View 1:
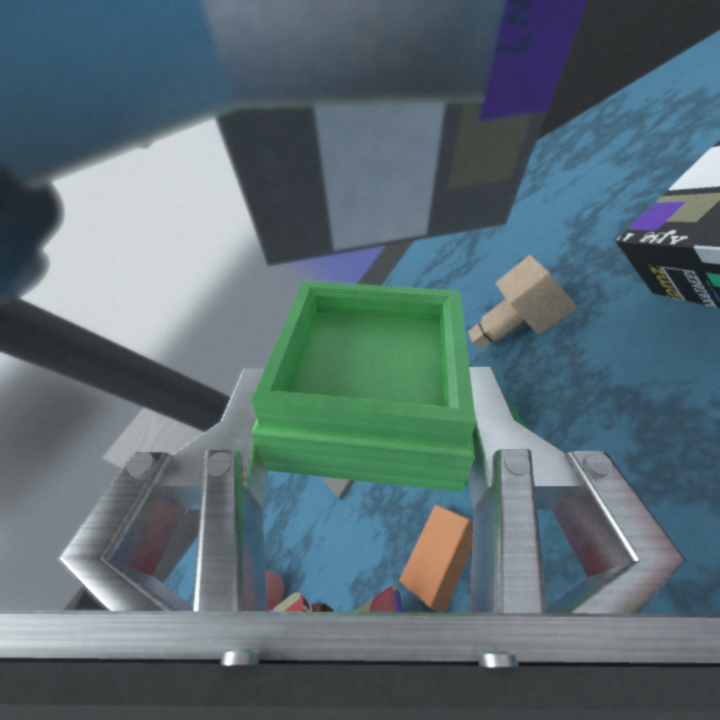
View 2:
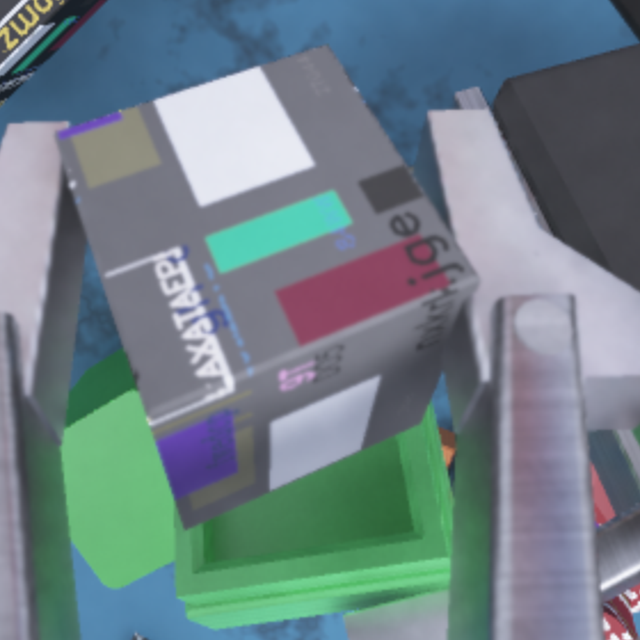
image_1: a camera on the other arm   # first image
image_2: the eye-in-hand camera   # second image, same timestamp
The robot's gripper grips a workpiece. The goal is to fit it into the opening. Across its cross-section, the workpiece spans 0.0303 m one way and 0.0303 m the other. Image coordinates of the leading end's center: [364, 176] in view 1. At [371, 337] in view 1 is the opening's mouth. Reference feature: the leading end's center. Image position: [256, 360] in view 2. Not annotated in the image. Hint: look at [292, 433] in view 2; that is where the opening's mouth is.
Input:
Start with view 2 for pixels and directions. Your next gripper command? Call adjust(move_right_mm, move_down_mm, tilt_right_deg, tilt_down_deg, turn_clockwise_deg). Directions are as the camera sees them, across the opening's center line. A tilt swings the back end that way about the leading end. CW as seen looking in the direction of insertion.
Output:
adjust(-3.6, -1.0, -15, 1, 18)
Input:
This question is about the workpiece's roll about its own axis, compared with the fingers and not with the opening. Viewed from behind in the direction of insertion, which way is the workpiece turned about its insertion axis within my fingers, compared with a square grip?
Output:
Anticlockwise
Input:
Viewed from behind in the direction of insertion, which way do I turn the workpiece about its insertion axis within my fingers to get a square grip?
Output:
Clockwise
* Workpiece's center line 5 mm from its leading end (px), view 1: [363, 141]
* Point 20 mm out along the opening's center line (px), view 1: [373, 253]
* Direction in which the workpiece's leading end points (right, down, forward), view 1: [0.04, 0.51, 0.86]
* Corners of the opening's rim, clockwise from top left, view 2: [193, 355], [374, 319], [412, 529], [201, 561]
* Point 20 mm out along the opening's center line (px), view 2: [259, 391]
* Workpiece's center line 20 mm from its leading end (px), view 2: [254, 288]
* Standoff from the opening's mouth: 34 mm
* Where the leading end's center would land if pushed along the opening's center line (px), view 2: [314, 438]
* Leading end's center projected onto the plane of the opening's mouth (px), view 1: [364, 347]
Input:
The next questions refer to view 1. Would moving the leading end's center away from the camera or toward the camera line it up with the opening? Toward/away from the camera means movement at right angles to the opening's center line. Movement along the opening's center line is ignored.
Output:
Away
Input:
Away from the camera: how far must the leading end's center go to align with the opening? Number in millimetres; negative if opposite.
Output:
+3
